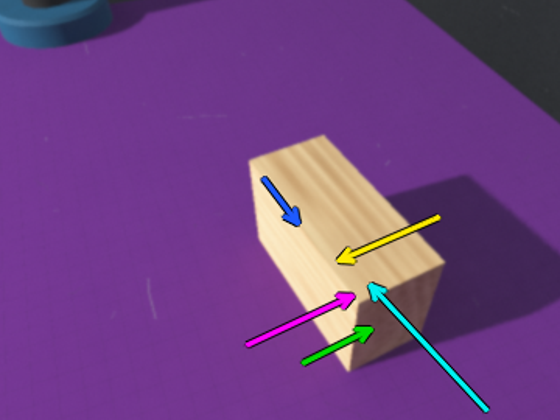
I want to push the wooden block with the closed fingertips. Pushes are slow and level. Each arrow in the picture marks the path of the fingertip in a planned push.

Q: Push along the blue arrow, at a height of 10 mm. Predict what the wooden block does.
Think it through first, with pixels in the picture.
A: The push goes from (264, 179) to (297, 222).
In the picture, it goes mostly down.
The center of mass is at (335, 248). Projected to the push's height, it's at (334, 271).
The push's line passes through the center of mass.
Pushing down, through the center of mass, slides it with almost no turn.
Answer: It slides along with almost no turn.
